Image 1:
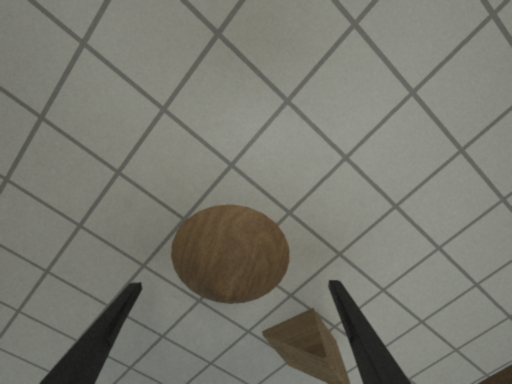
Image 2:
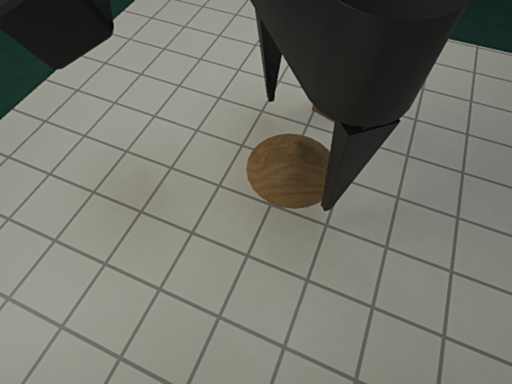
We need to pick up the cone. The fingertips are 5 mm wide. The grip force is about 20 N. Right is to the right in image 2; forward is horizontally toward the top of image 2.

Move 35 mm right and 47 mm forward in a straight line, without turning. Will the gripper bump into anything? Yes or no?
No
